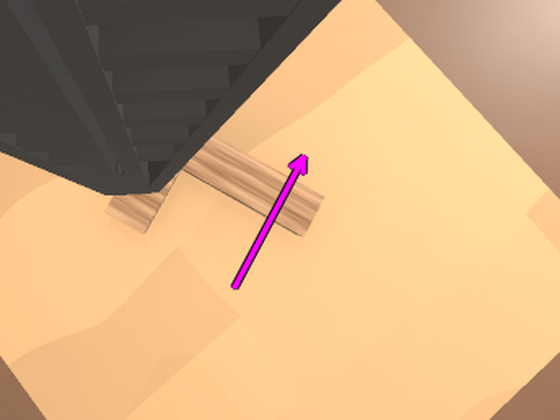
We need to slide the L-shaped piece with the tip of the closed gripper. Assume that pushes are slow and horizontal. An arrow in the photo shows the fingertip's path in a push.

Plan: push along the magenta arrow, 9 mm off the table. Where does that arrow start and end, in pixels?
From (235, 286) to (303, 157)

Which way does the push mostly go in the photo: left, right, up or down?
up

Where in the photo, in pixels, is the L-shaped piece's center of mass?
(206, 177)

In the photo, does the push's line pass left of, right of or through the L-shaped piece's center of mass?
Right of it

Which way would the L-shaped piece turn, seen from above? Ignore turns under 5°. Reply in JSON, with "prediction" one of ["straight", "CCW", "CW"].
{"prediction": "CCW"}
